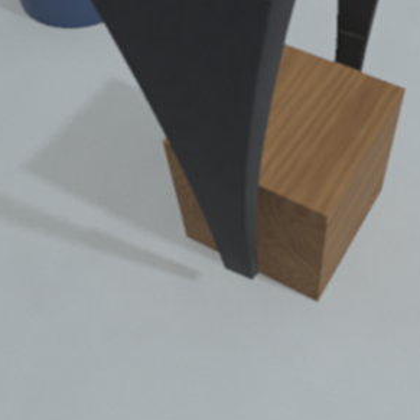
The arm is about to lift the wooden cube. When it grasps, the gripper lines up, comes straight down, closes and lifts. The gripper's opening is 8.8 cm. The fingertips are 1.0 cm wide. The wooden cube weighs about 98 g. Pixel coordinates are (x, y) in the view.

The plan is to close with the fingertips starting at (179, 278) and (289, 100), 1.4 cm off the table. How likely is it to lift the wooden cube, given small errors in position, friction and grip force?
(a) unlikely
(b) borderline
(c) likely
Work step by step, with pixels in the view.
Way in: clear.
The fingers overlap it by 4.0 cm from their tips.
Width at the pads: 5.4 cm
Once gripped, the pads press on it head-on.
Weight: about 98 g
Center of mass: (286, 168), 1.7 cm horizontally from the middle of where it's gripped
The pads can hold that.
Answer: c
